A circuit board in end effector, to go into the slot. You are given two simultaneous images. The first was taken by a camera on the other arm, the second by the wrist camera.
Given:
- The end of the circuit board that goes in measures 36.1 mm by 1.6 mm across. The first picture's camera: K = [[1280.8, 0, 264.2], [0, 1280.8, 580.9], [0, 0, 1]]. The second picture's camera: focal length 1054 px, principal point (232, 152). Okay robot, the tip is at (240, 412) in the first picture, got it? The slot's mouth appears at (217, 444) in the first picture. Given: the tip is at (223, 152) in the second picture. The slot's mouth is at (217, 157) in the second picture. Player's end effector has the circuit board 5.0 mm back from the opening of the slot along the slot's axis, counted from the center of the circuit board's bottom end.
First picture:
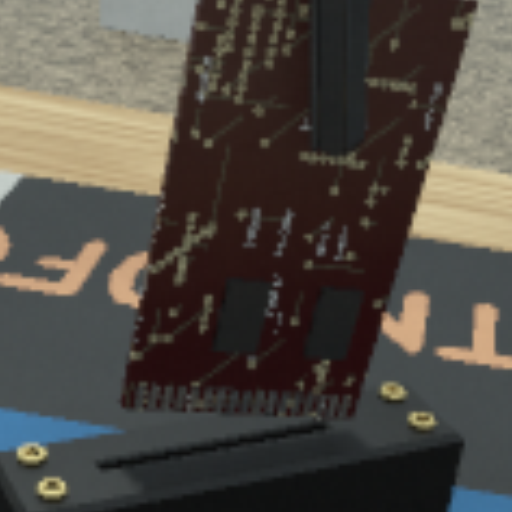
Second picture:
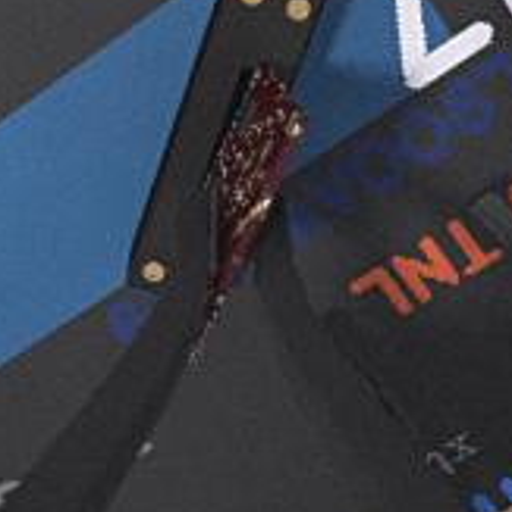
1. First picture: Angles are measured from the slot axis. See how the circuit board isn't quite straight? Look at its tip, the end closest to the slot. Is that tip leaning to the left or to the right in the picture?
Left

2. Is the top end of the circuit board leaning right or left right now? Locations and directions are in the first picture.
Right

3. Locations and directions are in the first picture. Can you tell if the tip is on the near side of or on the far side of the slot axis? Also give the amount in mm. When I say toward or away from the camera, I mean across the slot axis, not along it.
far side, 1.3 mm

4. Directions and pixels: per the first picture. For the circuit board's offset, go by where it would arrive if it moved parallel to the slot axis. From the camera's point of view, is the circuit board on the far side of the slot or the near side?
The far side

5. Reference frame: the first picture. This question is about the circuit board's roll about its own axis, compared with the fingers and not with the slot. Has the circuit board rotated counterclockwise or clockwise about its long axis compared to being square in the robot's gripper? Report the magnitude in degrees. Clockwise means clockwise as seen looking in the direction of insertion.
clockwise, 24.4°

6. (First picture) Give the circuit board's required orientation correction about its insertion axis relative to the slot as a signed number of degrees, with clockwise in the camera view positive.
-6.0°

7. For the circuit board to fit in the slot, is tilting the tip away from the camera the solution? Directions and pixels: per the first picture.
Yes

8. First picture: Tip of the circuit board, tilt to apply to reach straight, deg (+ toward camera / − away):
-5.8°
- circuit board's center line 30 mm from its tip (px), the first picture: (290, 211)
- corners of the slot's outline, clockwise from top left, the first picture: (97, 461), (324, 421), (329, 427), (101, 469)
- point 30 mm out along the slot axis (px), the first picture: (233, 251)
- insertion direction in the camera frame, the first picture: [-0.09, 0.78, 0.62]
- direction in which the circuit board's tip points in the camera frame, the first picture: [-0.23, 0.82, 0.53]
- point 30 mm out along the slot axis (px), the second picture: (219, 224)
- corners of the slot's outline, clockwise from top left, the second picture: (243, 68), (253, 71), (192, 240), (182, 237)
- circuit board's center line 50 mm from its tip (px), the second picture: (240, 224)
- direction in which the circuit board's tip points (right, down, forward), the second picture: [-0.05, -0.20, 0.98]
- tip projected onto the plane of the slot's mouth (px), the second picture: (223, 142)
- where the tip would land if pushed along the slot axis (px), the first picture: (237, 441)

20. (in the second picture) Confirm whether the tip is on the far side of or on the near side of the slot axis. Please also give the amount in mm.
near side, 2.9 mm

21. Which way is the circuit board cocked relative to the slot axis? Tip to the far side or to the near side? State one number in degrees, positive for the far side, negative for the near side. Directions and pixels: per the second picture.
9.5

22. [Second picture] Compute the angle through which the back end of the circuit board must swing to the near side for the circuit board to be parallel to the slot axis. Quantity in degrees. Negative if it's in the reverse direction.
-9.5
